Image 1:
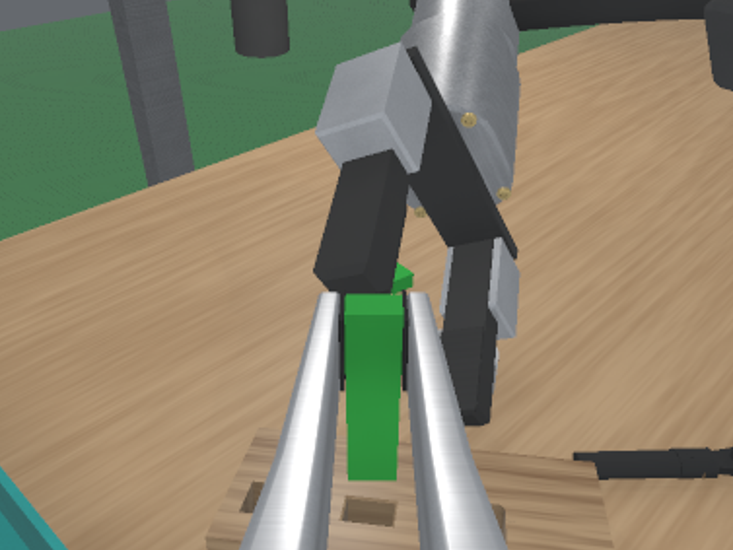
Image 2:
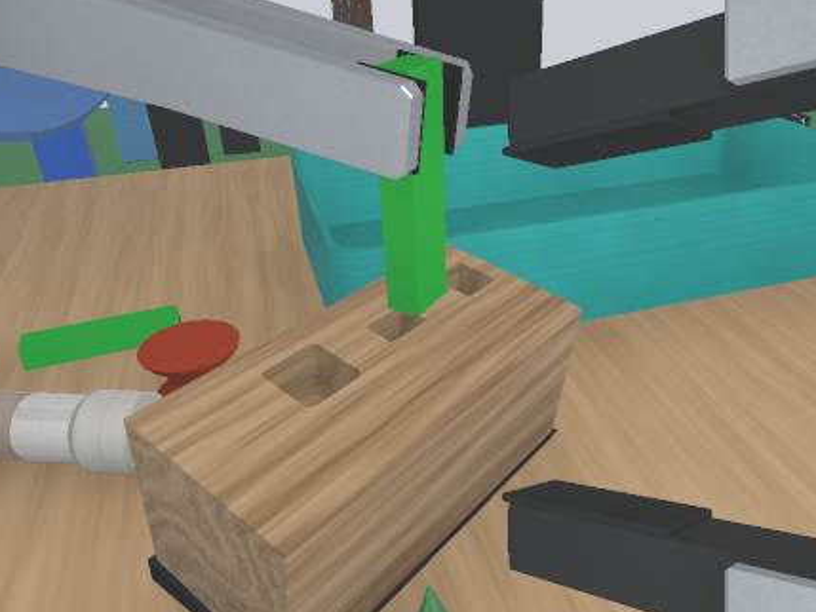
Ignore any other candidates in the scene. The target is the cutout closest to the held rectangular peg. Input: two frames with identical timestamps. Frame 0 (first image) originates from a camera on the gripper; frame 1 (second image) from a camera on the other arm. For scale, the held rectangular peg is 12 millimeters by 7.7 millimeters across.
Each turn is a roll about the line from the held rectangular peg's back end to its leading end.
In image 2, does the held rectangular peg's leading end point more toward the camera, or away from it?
Away

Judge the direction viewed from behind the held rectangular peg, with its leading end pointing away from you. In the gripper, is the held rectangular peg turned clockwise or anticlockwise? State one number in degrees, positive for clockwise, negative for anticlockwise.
0

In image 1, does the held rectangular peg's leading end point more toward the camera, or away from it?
Away
